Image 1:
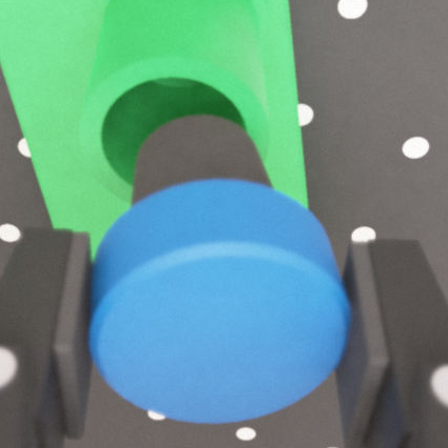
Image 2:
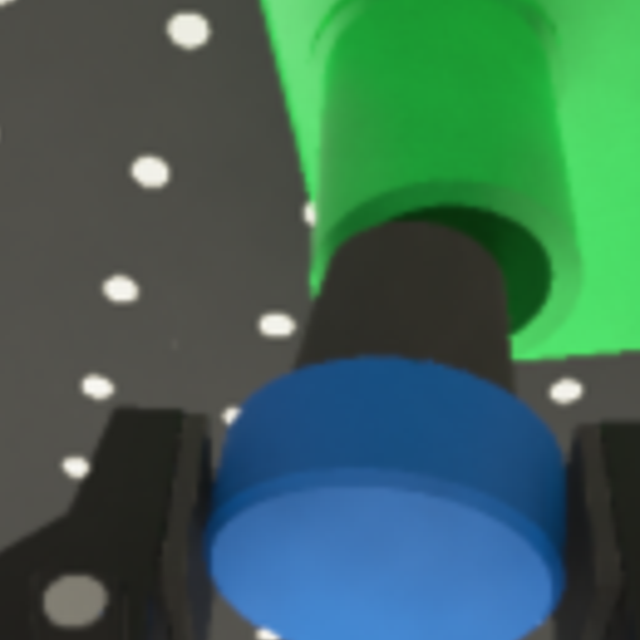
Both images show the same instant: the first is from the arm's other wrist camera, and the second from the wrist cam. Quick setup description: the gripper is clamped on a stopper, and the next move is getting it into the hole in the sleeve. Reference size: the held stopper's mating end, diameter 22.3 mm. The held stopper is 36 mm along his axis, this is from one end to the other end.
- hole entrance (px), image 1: [173, 140]
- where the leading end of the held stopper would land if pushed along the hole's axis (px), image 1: [197, 154]
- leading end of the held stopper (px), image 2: [414, 288]
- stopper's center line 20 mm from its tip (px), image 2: [397, 441]
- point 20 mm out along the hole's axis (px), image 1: [168, 224]
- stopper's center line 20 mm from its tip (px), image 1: [209, 256]

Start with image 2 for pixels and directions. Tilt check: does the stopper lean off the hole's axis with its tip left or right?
right

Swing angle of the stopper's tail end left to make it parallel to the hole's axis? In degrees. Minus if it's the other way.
-5
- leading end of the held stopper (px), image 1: [197, 166]

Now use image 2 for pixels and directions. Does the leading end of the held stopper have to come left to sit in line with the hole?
no

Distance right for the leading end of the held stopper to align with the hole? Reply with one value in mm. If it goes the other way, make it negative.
3.5
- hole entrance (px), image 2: [447, 283]

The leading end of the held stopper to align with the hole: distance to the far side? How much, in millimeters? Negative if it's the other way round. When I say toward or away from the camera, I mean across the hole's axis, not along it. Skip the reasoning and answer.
2.8

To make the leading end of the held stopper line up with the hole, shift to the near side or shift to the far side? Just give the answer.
far side
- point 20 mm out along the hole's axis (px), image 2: [453, 432]
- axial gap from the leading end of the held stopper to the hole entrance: 3.3 mm
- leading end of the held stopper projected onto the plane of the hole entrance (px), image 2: [413, 266]

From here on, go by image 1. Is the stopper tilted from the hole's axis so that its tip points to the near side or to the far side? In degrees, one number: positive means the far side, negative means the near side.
0
